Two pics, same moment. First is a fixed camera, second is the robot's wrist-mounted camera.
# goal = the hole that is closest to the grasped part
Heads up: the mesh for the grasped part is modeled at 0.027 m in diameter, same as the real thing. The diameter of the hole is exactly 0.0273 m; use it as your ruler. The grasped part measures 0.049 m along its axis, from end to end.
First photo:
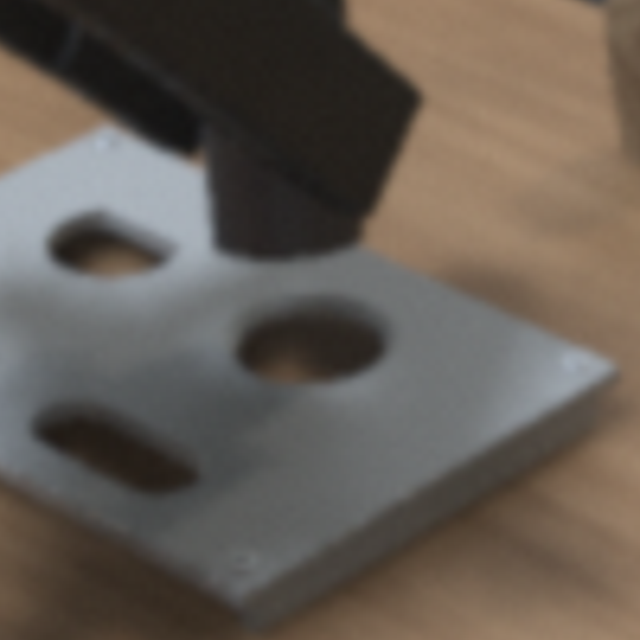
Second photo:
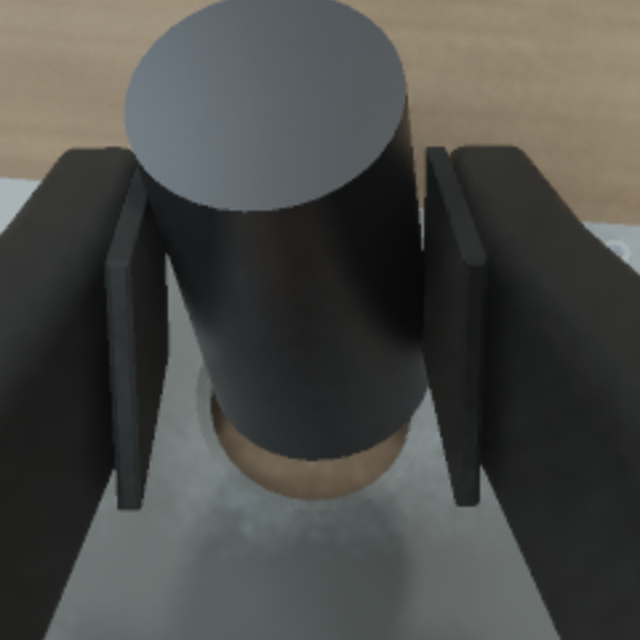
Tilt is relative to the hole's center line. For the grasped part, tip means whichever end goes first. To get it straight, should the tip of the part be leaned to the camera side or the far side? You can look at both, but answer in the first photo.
Lean it 13.3° to the far side.
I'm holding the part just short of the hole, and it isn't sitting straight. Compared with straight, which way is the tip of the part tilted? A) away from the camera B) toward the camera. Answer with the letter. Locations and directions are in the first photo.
B
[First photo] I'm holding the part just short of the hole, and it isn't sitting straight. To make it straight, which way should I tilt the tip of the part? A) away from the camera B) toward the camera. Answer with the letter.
A
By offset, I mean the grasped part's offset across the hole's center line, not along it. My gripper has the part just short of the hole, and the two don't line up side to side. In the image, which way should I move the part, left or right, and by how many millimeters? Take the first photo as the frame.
Right, 2.7 mm
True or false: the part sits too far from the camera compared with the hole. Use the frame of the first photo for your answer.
False
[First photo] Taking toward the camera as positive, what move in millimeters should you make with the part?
-2.2 mm
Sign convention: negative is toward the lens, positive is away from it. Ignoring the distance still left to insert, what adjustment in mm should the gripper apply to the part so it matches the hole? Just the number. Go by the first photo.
2.2
